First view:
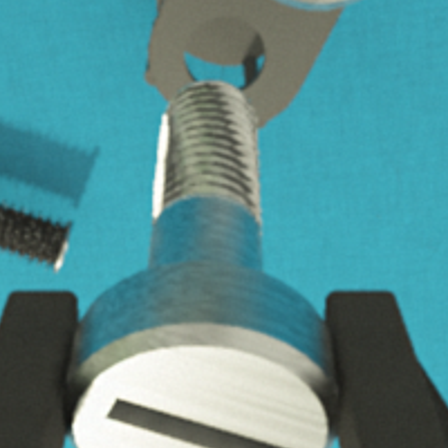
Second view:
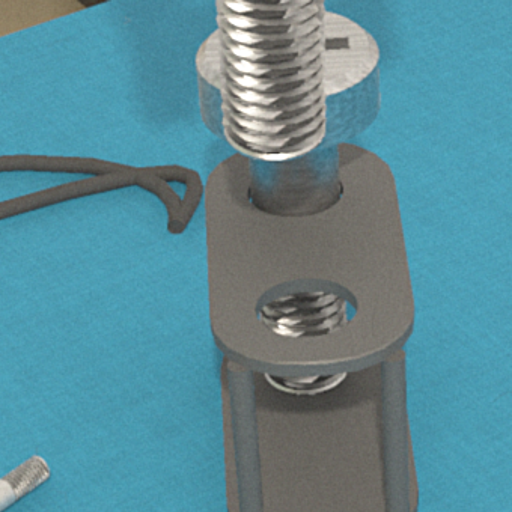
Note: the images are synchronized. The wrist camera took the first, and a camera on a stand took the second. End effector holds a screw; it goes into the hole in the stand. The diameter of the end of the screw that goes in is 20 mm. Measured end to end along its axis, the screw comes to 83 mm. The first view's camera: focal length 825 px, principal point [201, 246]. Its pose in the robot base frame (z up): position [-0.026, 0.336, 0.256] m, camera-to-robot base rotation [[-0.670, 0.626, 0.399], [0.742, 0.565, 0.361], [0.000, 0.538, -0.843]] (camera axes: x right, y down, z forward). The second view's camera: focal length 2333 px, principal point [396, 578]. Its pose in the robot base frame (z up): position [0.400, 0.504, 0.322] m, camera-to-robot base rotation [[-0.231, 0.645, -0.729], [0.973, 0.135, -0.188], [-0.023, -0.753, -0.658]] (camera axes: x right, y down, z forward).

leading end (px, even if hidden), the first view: [210, 119]
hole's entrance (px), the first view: [225, 56]
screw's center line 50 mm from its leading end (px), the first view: [205, 273]
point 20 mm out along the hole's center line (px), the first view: [227, 85]
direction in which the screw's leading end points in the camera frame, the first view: [0.02, -0.63, 0.78]
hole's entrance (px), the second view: [306, 307]
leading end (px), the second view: [274, 132]
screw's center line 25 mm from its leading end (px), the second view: [271, 21]
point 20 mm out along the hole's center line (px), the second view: [301, 223]
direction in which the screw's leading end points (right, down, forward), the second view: [-0.01, 0.67, 0.74]
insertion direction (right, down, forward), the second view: [0.02, 0.75, 0.66]
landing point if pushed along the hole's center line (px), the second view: [286, 311]
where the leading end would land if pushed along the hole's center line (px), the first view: [208, 53]
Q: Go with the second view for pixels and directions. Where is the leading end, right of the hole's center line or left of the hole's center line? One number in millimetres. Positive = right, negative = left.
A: -4.1
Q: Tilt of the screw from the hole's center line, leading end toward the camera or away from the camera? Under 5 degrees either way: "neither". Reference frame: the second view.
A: away
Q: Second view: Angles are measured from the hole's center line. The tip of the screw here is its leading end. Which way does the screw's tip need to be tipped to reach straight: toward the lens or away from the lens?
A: Toward the lens, by 7°.
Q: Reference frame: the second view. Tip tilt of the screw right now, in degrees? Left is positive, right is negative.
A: +2°
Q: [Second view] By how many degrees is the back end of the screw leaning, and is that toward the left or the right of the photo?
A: 2°, toward the right.
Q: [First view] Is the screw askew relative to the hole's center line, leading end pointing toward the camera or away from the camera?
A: toward
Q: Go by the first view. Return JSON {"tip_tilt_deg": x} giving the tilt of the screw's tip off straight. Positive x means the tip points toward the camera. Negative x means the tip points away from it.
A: {"tip_tilt_deg": 6}
